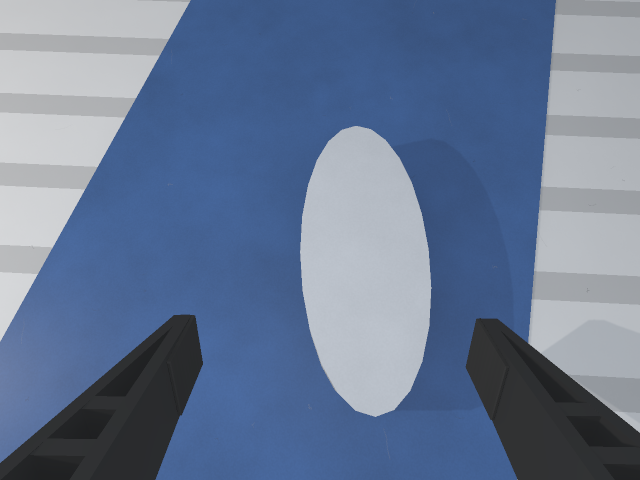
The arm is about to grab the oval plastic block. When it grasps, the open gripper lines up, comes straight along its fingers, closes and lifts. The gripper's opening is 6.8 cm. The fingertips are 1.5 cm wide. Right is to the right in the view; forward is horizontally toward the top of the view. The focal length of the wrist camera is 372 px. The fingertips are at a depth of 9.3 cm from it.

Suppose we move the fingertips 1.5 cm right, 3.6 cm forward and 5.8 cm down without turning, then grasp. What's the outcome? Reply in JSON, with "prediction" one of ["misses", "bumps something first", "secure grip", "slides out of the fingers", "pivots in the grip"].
{"prediction": "secure grip"}

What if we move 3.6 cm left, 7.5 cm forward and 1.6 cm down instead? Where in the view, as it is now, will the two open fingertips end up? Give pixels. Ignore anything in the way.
(137, 130) and (324, 132)

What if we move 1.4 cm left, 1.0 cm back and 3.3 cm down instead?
(186, 381) and (394, 383)

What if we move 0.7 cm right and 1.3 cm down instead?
(236, 344) and (477, 347)

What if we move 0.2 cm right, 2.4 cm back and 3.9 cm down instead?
(234, 425) and (442, 428)
